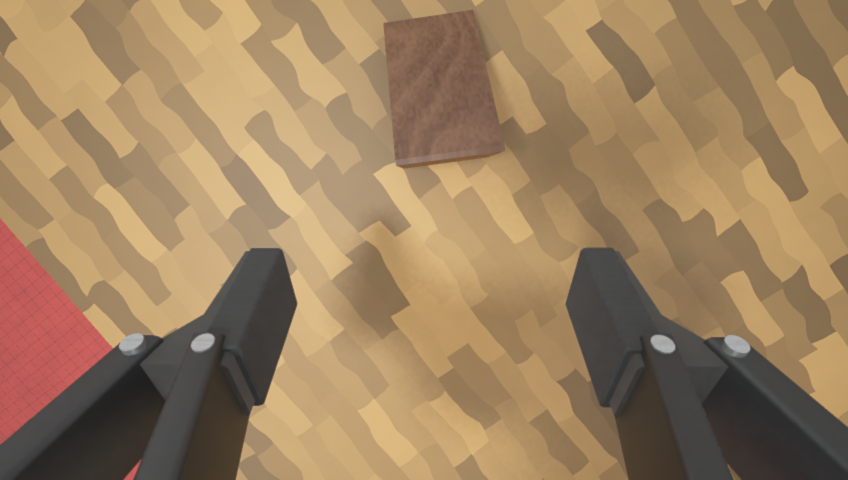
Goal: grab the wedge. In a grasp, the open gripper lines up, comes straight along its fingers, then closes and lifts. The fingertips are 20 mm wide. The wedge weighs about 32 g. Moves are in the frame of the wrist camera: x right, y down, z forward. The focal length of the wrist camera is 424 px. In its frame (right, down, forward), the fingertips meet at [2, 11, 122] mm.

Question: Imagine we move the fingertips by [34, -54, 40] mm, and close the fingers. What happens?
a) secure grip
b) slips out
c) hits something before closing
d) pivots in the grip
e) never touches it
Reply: c

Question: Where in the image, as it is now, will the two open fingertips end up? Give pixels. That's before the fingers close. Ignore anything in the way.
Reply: [412, 127] and [625, 126]

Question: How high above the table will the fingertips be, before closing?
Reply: 23 mm
